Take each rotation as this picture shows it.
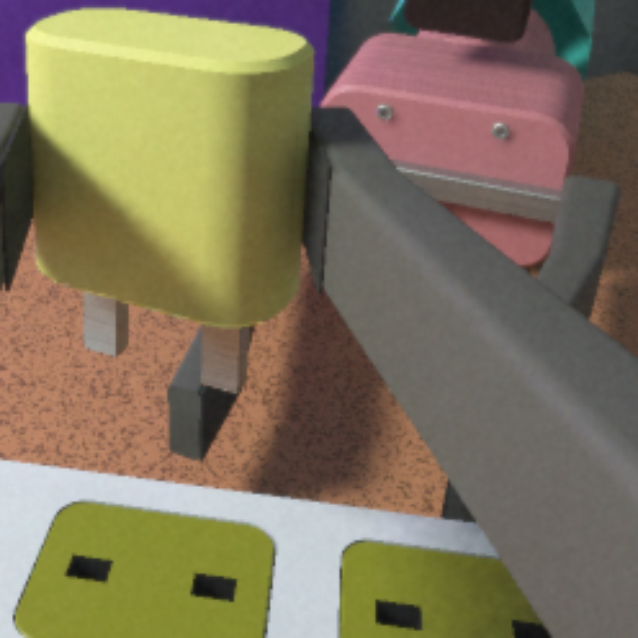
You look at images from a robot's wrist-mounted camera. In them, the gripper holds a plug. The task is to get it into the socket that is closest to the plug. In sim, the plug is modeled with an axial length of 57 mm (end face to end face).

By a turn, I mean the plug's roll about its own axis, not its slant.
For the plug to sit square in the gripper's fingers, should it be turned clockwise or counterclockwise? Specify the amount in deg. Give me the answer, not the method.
Counterclockwise, 27 degrees

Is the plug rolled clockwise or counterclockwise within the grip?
Clockwise
